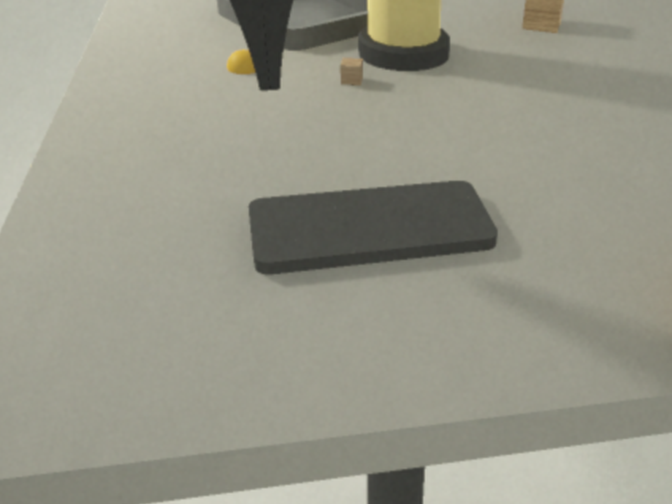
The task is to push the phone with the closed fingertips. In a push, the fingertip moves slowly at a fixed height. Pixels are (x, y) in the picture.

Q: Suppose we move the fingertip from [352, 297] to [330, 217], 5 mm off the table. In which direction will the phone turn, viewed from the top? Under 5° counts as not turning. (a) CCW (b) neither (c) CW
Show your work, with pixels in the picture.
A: In the picture, it goes mostly up.
The center of mass is at [371, 223].
The push's line passes left of the center of mass.
Pushing up, left of the center of mass, turns it clockwise.
Answer: c
